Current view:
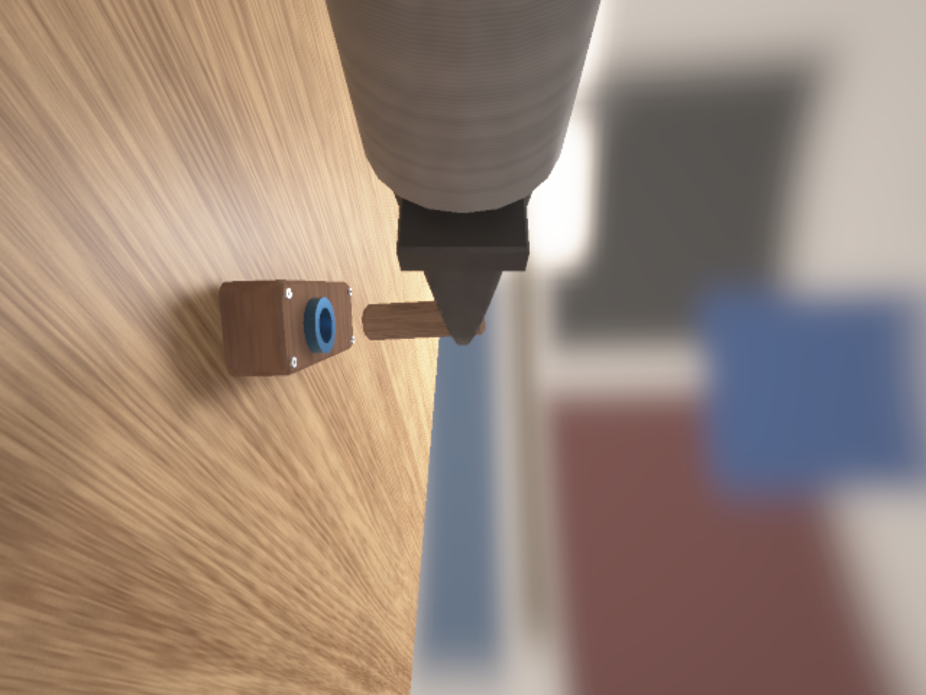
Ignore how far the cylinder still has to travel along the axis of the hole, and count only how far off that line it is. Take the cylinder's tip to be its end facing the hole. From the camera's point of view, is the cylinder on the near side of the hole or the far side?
The near side.

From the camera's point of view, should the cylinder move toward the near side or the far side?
Toward the far side.
